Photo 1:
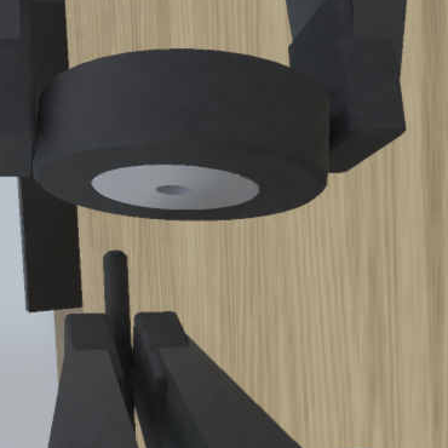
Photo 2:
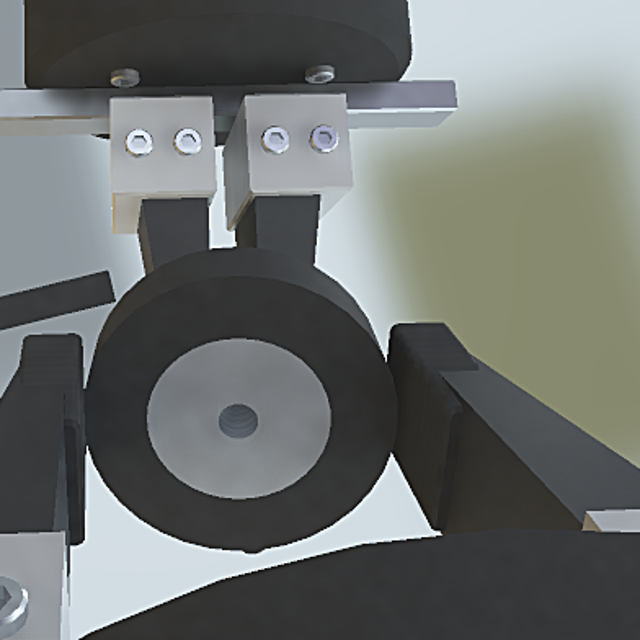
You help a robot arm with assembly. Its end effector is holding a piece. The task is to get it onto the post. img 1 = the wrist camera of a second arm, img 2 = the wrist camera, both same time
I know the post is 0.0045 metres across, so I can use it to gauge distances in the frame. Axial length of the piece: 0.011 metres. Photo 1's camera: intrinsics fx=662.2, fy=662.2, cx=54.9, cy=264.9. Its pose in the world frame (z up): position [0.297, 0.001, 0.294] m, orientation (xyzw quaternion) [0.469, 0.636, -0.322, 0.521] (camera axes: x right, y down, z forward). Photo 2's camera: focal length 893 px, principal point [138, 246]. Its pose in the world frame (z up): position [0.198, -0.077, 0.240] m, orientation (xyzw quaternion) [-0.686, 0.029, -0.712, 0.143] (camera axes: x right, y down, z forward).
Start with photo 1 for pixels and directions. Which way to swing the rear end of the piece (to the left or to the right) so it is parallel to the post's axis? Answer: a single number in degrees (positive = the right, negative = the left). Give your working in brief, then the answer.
Leading end at [173, 190]
10 mm back along its center line: [178, 120]
If it were straight, that would be at [169, 120]
The difference has a component of 8.6 px to the right
At about 7.33 px/mm, that's 8.6 / 7.33 = 1.2 mm
Its rear end leans asin(1.2 / 10) = 7° that way, so its leading end points to the left
Answer: -7

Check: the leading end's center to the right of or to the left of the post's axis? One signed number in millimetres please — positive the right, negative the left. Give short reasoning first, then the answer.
Leading end at [173, 190], post at [114, 251]
Gap along the axis ≈ 2.3 mm
Pushed straight on, it lands at [174, 206]
Its miss has a component of 60.9 px to the right
Scale that way ≈ 6.38 px/mm
Offset = 60.9 / 6.38 = 9.5 mm
Answer: +9.5

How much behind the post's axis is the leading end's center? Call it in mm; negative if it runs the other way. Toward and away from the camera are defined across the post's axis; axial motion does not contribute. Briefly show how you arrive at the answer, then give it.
Photo 1: leading end at [173, 190], post at [114, 251]
Photo 2: leading end at [235, 379], post at [254, 546]
Let g be the gap along the axis, d the offset away from photo 1's camera, and s the offset to the right in photo 1
s ≈ 9.5 mm
In photo 1 it looks 8.0 mm out along the axis: 0.98 g - 0.19 d + 0.01 s = 8.0
In photo 2 it looks -21.3 mm out along the axis: 0.66 g + 0.69 d - 0.3 s = -21.3
Solving: g = 2.4 mm, d = -29.1 mm
Answer: -29.1

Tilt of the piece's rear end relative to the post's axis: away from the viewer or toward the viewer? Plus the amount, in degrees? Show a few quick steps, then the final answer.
Leading end at [173, 190]
10 mm back along its center line: [178, 120]
If it were straight, that would be at [169, 120]
The difference has a component of 0.5 px toward the viewer
At about 2.79 px/mm, that's 0.5 / 2.79 = 0.2 mm
Its rear end leans asin(0.2 / 10) = 1° that way, so its leading end points away from the viewer
Answer: 1 degree toward
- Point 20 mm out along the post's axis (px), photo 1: [110, 146]
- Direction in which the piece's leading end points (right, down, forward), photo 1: [-0.09, 0.99, -0.14]
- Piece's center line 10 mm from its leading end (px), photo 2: [238, 418]
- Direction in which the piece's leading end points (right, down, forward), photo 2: [0.07, -0.34, 0.94]
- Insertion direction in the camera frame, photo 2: [-0.05, -0.37, 0.93]
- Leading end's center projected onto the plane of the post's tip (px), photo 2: [232, 371]

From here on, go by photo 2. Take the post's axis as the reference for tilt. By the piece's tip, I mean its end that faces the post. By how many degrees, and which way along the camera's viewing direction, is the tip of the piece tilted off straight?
4° away from the camera

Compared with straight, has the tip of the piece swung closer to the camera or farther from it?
farther
